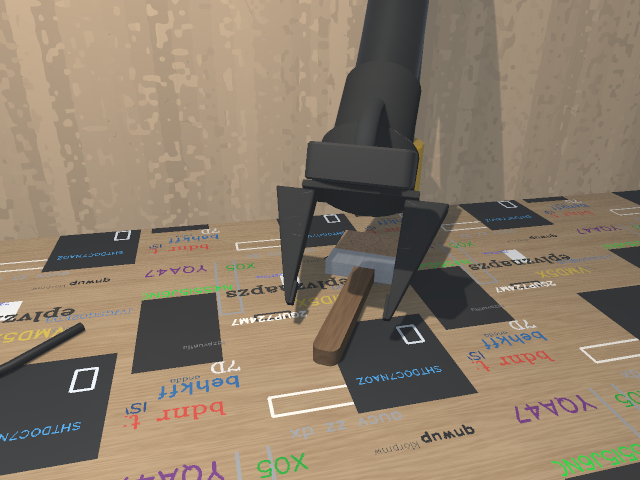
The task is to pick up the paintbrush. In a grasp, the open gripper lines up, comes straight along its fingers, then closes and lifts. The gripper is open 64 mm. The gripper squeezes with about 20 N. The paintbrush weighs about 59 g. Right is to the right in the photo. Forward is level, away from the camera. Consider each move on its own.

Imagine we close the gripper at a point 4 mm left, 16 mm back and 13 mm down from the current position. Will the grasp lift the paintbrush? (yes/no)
yes

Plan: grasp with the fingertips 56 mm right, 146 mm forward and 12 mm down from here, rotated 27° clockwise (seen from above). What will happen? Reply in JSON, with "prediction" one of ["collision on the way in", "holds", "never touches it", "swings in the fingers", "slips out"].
{"prediction": "slips out"}

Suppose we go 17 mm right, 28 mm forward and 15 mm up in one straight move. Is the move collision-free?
Yes.

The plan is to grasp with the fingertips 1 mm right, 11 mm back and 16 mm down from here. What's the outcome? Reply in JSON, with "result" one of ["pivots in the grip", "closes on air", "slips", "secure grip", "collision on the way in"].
{"result": "secure grip"}

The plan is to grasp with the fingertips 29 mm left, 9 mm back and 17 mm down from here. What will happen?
A finger hits the paintbrush on the way in.

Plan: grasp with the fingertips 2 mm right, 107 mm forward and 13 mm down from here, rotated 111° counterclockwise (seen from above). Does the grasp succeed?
No.
